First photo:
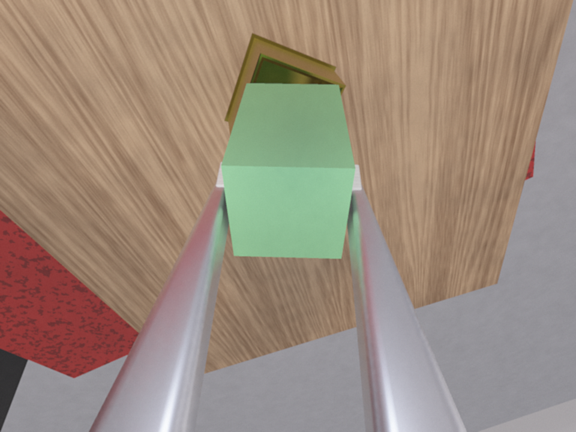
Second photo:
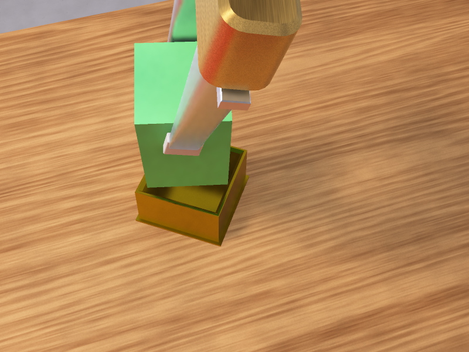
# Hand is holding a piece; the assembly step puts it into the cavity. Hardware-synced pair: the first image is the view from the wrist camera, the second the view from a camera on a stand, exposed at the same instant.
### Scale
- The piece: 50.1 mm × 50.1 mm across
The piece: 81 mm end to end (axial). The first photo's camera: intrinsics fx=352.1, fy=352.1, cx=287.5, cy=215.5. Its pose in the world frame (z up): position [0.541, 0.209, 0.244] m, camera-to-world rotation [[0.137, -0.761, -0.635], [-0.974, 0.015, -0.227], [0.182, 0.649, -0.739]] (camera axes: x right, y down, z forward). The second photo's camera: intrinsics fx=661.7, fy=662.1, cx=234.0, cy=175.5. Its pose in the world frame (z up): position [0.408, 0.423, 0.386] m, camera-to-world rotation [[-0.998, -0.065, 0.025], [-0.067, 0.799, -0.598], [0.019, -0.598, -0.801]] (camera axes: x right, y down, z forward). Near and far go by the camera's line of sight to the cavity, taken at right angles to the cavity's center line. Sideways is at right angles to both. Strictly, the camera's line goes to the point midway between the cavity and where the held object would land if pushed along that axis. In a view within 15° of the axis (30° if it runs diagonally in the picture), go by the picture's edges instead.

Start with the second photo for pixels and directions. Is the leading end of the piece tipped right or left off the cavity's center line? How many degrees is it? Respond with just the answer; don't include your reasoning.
0 deg
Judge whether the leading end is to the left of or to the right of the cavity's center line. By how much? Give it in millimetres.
left, 3.1 mm
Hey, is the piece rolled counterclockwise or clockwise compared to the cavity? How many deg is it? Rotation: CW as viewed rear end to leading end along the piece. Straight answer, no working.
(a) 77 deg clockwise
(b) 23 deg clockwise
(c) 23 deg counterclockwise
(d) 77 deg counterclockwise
c
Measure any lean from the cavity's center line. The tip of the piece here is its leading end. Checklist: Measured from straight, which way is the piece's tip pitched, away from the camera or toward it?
The tip is pitched 12° away from the camera.
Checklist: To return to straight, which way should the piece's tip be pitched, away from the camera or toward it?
The tip should be pitched 12° toward the camera.
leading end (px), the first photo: [291, 126]
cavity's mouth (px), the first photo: [287, 113]
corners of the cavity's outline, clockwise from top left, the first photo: [264, 61], [339, 89], [305, 156], [237, 137]
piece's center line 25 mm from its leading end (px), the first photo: [290, 148]
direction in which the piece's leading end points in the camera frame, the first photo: [0.03, -0.66, 0.75]
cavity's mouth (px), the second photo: [192, 170]
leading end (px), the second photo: [186, 150]
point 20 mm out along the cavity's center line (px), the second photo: [191, 151]
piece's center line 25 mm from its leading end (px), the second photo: [185, 131]
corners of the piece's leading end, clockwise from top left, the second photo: [146, 117], [223, 114], [227, 184], [147, 187]
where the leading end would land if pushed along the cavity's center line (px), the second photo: [187, 172]
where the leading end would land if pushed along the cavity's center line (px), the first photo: [285, 109]
